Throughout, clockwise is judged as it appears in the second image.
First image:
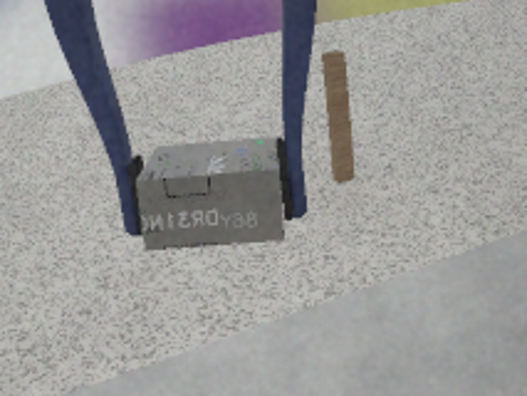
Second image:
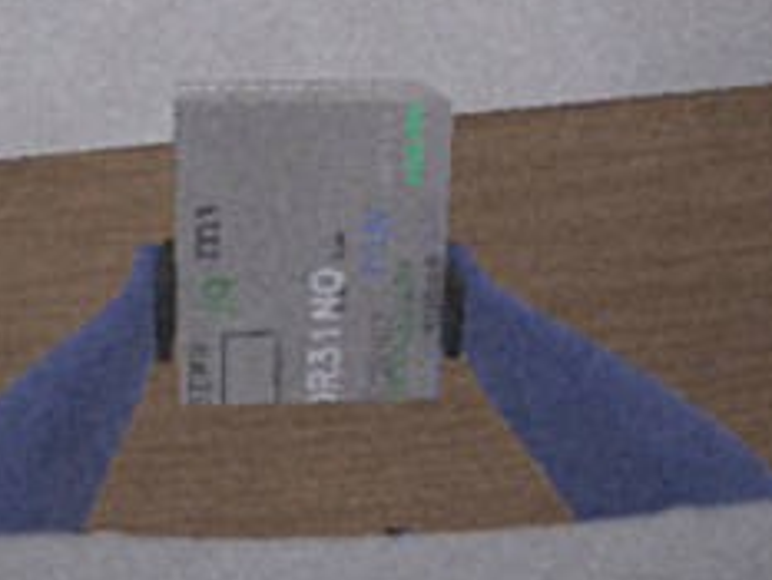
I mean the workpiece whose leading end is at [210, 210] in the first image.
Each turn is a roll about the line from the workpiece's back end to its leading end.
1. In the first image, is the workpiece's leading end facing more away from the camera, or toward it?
Toward
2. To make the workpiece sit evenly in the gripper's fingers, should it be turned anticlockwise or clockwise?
Clockwise
